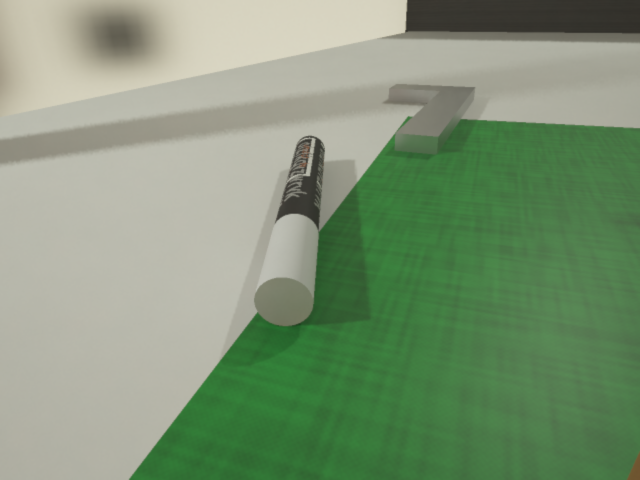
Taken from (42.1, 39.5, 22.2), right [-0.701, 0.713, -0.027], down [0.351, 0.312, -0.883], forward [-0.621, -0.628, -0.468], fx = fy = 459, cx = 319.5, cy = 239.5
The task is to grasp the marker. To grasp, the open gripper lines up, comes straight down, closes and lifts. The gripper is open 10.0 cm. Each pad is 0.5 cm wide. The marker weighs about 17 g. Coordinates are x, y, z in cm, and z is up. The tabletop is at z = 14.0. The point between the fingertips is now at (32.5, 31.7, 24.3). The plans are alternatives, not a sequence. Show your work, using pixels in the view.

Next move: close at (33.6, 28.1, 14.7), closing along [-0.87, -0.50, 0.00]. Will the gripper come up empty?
Open fingertips: (191, 333) and (303, 189)
Their height above the table: 0.7 cm
Way in: a finger hits the marker at (304, 164).
Answer: Yes

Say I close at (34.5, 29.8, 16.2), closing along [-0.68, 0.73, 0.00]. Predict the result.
Open fingertips: (105, 227) and (442, 223)
Their height above the table: 2.2 cm
Way in: clear.
Between the pads: nothing. They close 0.6 cm short of it.
Answer: The fingers miss it, and close on air.

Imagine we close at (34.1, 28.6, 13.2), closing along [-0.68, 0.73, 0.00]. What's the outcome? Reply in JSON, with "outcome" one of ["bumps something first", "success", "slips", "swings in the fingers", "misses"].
Open fingertips: (121, 290) and (407, 288)
Their height above the table: -0.8 cm
Way in: a finger hits the table at (429, 264).
Answer: {"outcome": "bumps something first"}

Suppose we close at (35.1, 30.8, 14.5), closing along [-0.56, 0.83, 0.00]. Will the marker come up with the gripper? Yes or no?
Open fingertips: (125, 283) and (461, 311)
Their height above the table: 0.5 cm
Way in: clear.
The fingers overlap it by 1.1 cm from their tips.
Width at the pads: 1.6 cm
Once gripped, the pads press on it about 5° from head-on.
Weight: about 17 g
Center of mass: (301, 201), 6.2 cm horizontally from the middle of where it's gripped
The pads can hold that.
Answer: Yes
